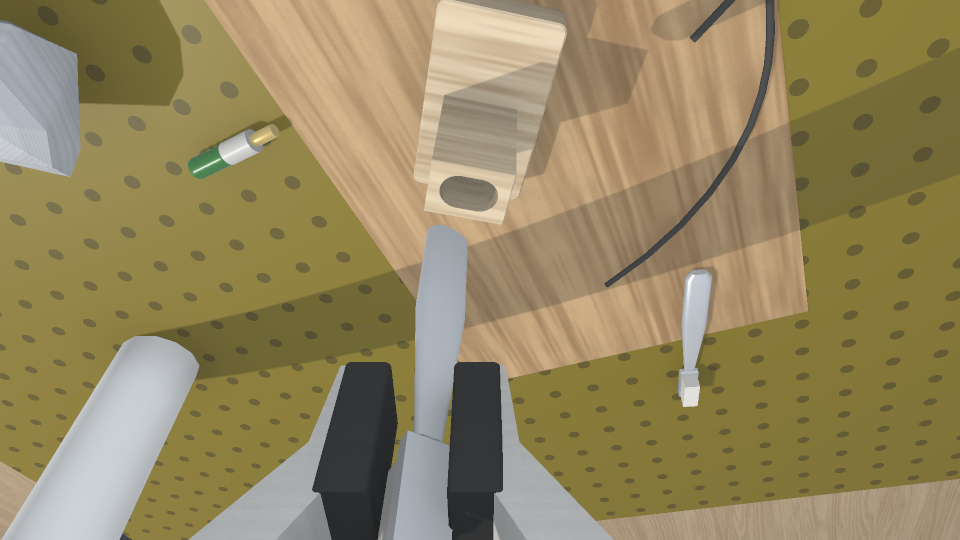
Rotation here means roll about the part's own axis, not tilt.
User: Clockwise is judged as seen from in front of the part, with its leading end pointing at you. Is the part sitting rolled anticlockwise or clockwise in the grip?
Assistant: anticlockwise

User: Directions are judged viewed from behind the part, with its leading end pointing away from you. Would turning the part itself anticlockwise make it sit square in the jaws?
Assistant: yes

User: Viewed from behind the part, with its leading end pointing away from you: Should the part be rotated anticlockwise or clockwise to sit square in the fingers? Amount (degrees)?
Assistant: anticlockwise, 29.1°
